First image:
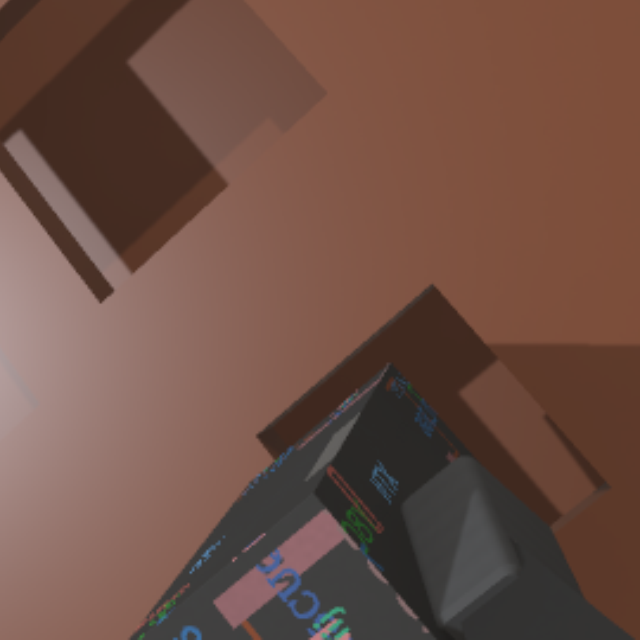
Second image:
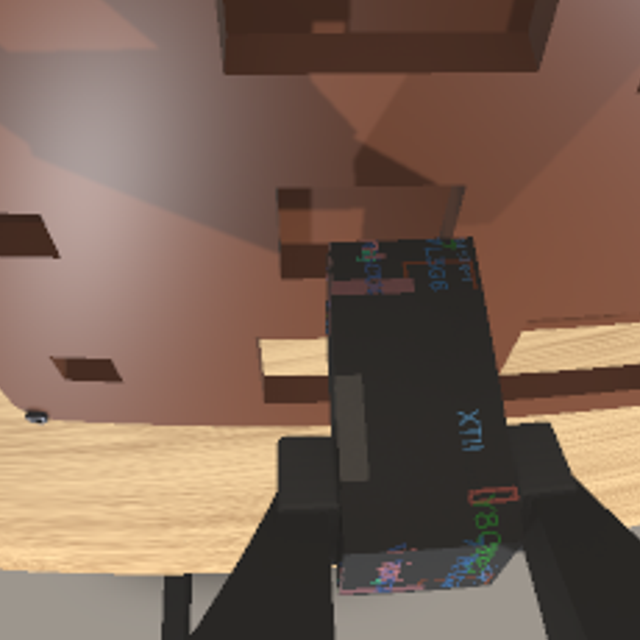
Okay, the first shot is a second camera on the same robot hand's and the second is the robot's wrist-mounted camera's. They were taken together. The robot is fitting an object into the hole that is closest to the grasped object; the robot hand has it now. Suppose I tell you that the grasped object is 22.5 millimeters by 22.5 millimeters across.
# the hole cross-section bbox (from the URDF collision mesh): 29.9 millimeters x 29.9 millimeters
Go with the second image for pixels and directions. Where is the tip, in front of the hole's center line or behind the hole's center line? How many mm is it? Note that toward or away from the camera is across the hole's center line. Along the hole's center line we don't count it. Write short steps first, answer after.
The second image: tip at (395, 281), hole at (366, 236)
The first image: tip at (385, 501), hole at (424, 460)
Let g be the gap along the axis, d the offset away from the second image's camera, and s the offset to the right in the second image
s ≈ 4.3 mm
In the second image it looks 7.7 mm out along the axis: 0.86 g + 0.51 d - 0.01 s = 7.7
In the first image it looks 0.1 mm across the axis (right is positive): -1.0 d + 0.01 s = 0.1
Solving: g = 9.0 mm, d = -0.1 mm
=> In front, 0.1 mm
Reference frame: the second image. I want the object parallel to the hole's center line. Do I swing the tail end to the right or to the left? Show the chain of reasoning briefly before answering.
Tip at (395, 281)
30 mm back along its center line: (413, 450)
If it were straight, that would be at (407, 458)
The difference has a component of 5.5 px to the right
At about 6.89 px/mm, that's 5.5 / 6.89 = 0.8 mm
Its tail end leans asin(0.8 / 30) = 2° that way, so its tip points to the left
=> Left
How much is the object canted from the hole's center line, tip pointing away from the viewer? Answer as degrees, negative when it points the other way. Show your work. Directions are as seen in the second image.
If it were straight, the object would be seen about 62° from end-on
It's seen about 56° from end-on
Its tail end leans 62 - 56 = 6° toward the viewer, so its tip points away from the viewer
=> 6
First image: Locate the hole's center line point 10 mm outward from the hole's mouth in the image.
(408, 475)
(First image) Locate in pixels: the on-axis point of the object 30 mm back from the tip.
(344, 604)
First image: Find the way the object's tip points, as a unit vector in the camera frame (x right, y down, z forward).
[0.31, 0.01, 0.95]
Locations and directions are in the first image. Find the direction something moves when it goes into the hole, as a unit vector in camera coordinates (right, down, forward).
[0.38, 0.11, 0.92]
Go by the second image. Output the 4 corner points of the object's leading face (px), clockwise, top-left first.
(327, 241), (473, 236), (453, 315), (325, 320)
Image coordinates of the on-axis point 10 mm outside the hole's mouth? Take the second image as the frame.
(369, 288)
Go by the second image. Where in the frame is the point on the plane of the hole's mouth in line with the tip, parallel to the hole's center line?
(391, 234)
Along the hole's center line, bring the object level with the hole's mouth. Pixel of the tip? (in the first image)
(400, 486)
